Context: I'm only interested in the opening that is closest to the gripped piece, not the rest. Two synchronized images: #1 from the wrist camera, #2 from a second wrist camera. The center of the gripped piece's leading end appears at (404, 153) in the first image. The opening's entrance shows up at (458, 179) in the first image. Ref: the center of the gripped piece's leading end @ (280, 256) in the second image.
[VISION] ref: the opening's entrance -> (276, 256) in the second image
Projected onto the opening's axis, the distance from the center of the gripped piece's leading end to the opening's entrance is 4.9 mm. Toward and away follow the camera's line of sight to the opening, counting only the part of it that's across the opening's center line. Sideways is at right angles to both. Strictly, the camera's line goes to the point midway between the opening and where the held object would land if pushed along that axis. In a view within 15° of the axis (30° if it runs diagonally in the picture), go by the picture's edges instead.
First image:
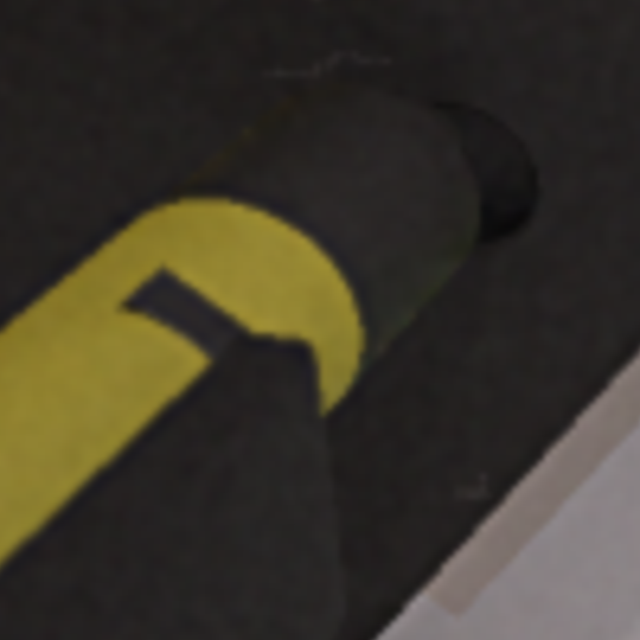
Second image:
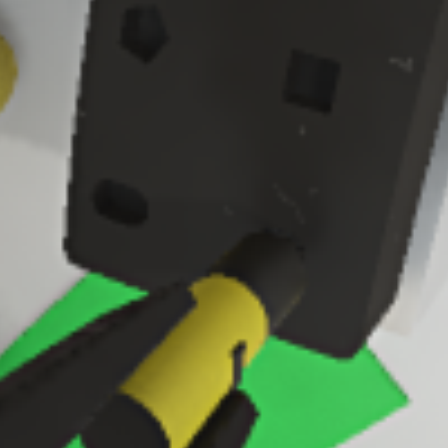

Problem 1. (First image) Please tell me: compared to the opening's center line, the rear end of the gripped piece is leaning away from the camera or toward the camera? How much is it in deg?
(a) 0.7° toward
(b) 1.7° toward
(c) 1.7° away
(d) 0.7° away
b

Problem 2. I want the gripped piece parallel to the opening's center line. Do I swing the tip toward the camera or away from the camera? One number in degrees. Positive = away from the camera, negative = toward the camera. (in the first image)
-1.7

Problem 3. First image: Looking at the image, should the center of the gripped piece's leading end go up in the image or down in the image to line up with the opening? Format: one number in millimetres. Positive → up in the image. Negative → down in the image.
-3

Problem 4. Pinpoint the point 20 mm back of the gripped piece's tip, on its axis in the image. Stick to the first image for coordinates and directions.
(240, 309)

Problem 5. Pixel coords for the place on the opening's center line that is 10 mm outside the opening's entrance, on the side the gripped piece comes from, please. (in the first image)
(381, 249)

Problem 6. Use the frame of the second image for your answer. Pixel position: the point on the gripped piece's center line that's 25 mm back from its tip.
(212, 333)

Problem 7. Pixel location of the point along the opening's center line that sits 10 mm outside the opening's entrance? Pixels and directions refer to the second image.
(250, 281)

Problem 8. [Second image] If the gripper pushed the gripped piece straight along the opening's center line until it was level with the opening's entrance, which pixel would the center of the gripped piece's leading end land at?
(292, 245)

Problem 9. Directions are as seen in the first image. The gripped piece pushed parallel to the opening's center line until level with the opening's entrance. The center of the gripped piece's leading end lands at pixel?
(441, 121)

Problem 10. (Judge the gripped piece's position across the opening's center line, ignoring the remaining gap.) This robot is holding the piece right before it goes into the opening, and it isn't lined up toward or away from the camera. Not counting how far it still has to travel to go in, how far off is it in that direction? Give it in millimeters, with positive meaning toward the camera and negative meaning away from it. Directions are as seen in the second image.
+4 mm

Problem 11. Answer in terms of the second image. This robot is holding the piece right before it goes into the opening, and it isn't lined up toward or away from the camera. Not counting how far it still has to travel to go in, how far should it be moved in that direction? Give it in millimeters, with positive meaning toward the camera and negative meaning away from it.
-4 mm
